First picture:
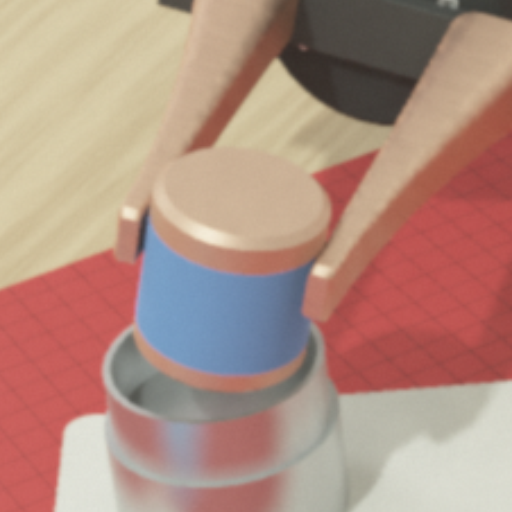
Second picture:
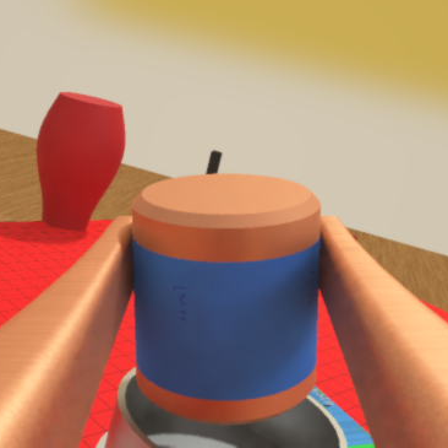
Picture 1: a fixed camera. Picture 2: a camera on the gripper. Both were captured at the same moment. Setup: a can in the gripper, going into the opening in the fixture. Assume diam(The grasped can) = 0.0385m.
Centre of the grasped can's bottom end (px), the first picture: (219, 344)
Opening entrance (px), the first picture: (213, 357)
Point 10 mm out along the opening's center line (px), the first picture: (208, 321)
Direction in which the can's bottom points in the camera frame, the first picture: [-0.16, 0.81, 0.56]
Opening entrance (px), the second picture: (233, 413)
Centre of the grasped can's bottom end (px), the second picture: (226, 379)
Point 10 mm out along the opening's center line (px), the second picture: (244, 369)
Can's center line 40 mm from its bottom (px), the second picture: (226, 199)
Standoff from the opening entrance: 5.7 mm
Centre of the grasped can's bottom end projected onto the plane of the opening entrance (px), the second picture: (220, 403)
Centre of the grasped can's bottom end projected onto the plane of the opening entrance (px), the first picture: (221, 365)
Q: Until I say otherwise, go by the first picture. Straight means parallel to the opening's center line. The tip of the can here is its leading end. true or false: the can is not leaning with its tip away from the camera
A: false
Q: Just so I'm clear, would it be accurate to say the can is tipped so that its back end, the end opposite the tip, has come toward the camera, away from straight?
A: Yes
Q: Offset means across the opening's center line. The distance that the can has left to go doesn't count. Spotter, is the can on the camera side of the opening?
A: Yes
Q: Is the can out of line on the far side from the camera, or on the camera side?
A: On the camera side, 3.6 mm.
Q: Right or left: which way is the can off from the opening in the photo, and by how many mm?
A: Right, 1.6 mm
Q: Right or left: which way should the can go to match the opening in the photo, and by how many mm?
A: Left, 1.6 mm
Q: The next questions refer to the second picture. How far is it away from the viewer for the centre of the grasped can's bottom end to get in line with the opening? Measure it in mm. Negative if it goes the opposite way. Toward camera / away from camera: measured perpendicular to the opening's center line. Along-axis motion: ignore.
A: -2.2
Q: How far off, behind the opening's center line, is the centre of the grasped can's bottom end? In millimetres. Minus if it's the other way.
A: 2.2
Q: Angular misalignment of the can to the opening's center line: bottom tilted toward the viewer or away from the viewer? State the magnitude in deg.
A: Away, 4 deg
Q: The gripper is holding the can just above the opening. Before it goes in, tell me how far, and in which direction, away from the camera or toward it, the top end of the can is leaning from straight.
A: 4 degrees, toward the camera
